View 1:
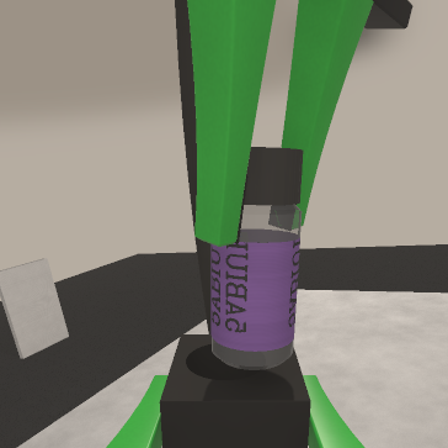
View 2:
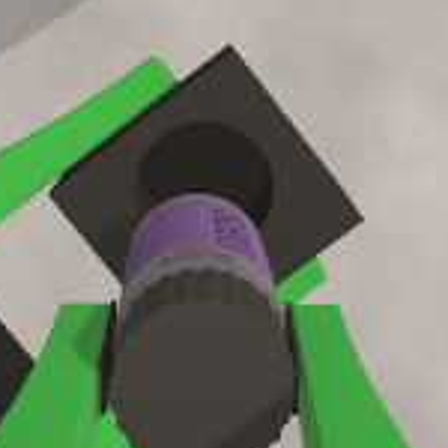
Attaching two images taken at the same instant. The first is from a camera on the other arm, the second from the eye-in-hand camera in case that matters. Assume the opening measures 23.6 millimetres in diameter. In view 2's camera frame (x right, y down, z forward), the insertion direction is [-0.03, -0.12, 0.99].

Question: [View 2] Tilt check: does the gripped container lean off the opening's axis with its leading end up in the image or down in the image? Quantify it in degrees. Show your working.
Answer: Leading end at (196, 256)
50 mm back along its center line: (202, 379)
If it were straight, that would be at (192, 379)
The difference has a component of 0.6 px down in the image
At about 8.34 px/mm, that's 0.6 / 8.34 = 0.1 mm
Its rear end leans asin(0.1 / 50) = 0° that way
Answer: 0°
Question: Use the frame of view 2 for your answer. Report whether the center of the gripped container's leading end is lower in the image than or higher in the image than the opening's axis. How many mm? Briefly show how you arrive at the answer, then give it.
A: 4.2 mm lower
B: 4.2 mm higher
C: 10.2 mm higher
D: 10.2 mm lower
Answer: Leading end at (196, 256), opening at (204, 189)
Gap along the axis ≈ 5.4 mm
Pushed straight in, it lands at (196, 248)
Its miss has a component of 58.7 px down in the image
Scale that way ≈ 5.73 px/mm
Offset = 58.7 / 5.73 = 10.2 mm
Answer: D
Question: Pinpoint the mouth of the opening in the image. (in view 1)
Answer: (226, 359)
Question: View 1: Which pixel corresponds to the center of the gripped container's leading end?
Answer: (251, 354)
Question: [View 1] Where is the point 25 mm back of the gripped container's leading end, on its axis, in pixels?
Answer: (254, 264)
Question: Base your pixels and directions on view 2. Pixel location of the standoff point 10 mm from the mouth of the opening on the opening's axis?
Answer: (204, 202)
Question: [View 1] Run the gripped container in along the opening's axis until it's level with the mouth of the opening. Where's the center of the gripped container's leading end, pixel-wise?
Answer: (251, 371)
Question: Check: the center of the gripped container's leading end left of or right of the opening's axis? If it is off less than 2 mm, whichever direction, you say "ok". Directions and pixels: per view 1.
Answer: right
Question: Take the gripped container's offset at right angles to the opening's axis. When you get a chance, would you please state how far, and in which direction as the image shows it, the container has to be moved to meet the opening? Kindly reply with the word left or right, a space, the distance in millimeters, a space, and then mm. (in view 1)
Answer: left 7.3 mm
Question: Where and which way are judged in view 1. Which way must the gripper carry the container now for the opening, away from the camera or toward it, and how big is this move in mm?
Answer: Away from the camera, 7.3 mm.
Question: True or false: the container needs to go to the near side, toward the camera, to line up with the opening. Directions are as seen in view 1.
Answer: False
